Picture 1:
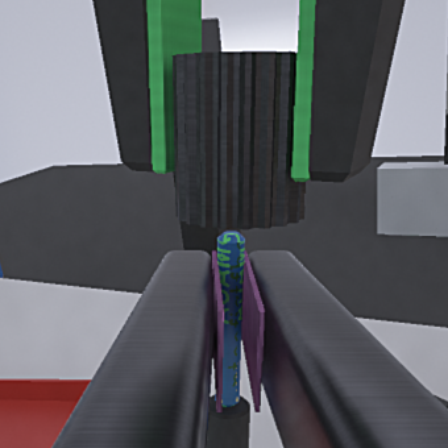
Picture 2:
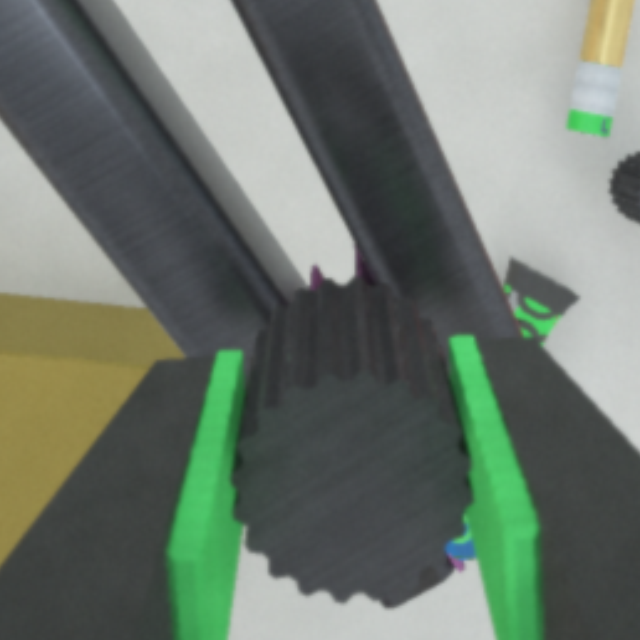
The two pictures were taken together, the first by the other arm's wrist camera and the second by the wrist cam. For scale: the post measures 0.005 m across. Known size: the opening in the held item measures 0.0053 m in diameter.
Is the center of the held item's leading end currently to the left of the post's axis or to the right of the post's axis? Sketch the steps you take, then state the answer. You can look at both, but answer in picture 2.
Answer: Leading end at (347, 370), post at (467, 543)
Gap along the axis ≈ 9.6 mm
Pushed straight on, it lands at (349, 333)
Its miss has a component of 98.6 px to the left
Scale that way ≈ 10.0 px/mm
Offset = 98.6 / 10.0 = 9.9 mm
Answer: Left
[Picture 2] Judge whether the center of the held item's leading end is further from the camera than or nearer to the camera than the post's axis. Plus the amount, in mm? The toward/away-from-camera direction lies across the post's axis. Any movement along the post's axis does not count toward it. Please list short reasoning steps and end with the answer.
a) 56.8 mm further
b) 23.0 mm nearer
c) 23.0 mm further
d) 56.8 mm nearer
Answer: Picture 2: leading end at (347, 370), post at (467, 543)
Picture 1: leading end at (239, 215), post at (231, 233)
Let g be the gap along the axis, d the offset away from picture 2's camera, and s the offset to the right in picture 2
s ≈ -9.9 mm
In picture 2 it looks -15.6 mm out along the axis: 0.5 g + 0.86 d + 0.07 s = -15.6
In picture 1 it looks 2.4 mm out along the axis: 0.96 g + 0.26 d + 0.1 s = 2.4
Solving: g = 9.8 mm, d = -23.0 mm
Answer: b
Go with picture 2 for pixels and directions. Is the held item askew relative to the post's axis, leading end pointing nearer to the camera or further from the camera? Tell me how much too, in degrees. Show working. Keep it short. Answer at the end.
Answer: If it were straight, the held item would be seen about 21° from end-on
It's seen about 24° from end-on
Its tail end leans 24 - 21 = 3° further from the camera, so its leading end points nearer to the camera
Answer: Nearer, 3 deg
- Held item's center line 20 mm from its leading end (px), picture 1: (242, 57)
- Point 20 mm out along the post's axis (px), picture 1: (234, 118)
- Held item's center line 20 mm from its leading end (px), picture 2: (352, 486)
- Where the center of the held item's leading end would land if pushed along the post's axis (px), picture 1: (237, 281)
